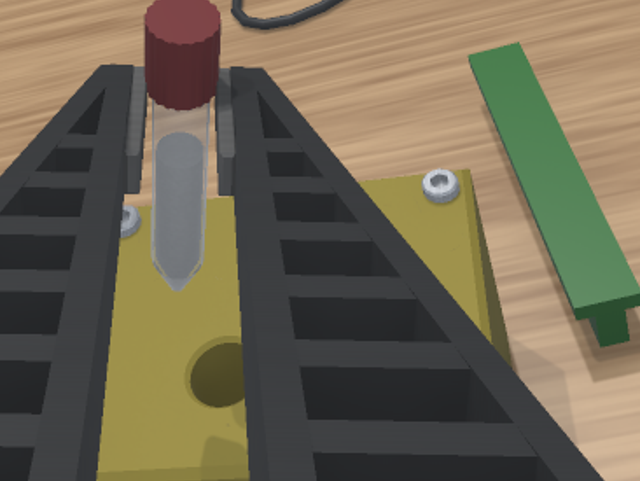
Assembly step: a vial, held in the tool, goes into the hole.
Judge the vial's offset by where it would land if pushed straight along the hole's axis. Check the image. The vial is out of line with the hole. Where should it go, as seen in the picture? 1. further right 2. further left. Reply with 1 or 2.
1

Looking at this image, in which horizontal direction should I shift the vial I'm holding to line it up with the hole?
To the right.

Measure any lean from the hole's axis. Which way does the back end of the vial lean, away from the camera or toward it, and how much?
Toward the camera, 10 degrees.

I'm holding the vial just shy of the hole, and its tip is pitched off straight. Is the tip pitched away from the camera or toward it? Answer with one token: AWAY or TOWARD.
AWAY

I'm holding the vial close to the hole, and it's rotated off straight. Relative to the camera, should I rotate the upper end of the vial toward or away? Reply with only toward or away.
away

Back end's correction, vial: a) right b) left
b

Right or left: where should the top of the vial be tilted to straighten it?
left

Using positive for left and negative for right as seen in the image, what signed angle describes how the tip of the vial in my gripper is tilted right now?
15°
